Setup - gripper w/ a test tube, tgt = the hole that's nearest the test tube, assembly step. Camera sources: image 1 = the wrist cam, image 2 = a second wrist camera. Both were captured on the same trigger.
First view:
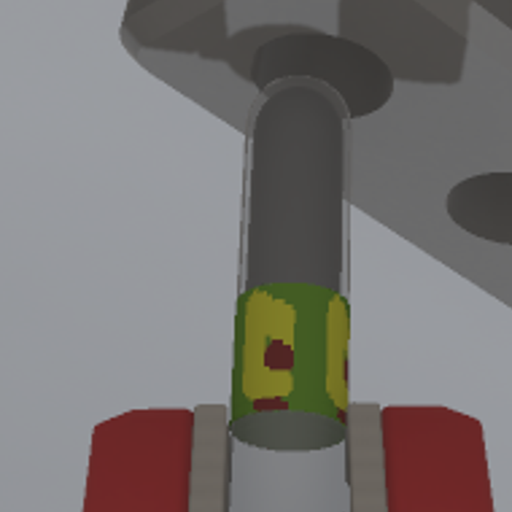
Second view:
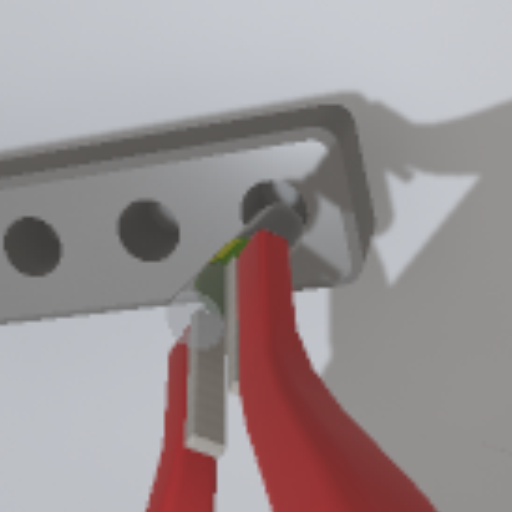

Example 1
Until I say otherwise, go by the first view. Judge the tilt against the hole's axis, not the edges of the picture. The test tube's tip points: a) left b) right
a
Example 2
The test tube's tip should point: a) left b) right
b
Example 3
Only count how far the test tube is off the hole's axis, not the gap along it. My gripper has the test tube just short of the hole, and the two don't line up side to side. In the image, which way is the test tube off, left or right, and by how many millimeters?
Left, 1.6 mm
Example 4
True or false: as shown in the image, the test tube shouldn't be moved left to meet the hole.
True
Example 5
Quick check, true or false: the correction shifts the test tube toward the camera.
False
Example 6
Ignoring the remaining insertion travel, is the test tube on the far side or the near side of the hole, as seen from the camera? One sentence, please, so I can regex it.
It is on the near side.
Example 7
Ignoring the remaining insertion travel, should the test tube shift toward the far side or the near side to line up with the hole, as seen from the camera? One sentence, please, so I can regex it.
It should shift toward the far side.
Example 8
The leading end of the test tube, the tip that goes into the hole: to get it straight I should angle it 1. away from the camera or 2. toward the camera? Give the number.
1
